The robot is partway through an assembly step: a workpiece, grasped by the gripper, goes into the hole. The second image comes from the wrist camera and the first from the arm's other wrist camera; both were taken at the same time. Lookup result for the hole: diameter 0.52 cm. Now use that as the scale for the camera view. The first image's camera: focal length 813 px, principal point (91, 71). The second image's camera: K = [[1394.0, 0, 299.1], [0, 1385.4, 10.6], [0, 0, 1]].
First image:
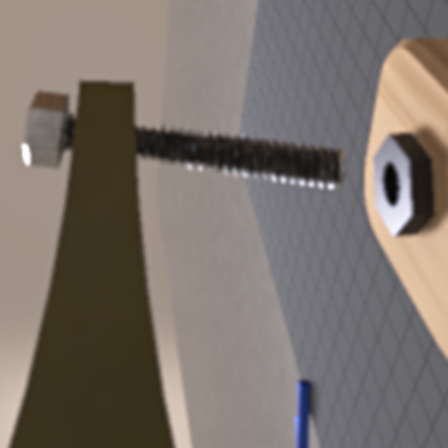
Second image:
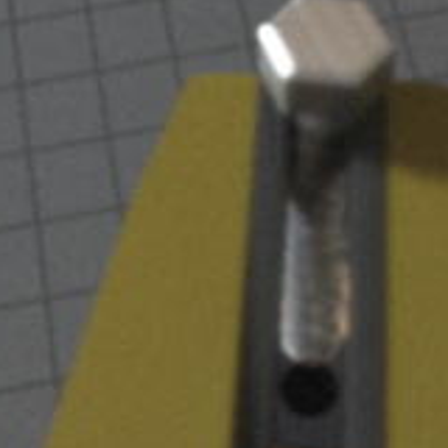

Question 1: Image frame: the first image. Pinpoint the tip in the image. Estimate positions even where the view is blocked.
(340, 168)
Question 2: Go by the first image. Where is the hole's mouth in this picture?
(391, 184)
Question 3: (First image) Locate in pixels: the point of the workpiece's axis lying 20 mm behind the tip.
(169, 145)
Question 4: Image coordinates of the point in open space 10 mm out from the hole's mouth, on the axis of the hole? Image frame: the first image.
(305, 186)
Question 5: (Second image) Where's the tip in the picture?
(311, 339)
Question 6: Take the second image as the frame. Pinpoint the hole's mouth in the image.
(309, 388)
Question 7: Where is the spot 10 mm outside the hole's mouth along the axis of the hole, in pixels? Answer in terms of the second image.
(311, 345)
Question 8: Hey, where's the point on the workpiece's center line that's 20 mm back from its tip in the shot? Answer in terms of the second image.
(319, 192)
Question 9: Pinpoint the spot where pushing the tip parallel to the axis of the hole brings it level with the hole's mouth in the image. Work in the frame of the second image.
(310, 362)
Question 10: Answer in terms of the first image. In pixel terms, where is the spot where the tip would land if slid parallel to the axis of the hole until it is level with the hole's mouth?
(385, 167)
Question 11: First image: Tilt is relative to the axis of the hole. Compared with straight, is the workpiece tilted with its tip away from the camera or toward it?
It's tilted with its tip toward the camera.
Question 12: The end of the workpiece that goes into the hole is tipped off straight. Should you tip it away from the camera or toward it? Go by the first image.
away
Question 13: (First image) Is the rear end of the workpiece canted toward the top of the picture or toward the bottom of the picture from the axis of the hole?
up
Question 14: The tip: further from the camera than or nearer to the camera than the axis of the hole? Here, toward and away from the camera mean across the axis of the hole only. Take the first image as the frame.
further
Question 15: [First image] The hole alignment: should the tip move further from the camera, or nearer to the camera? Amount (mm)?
1 mm nearer
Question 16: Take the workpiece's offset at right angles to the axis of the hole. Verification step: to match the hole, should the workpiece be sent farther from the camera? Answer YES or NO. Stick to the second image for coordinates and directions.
NO
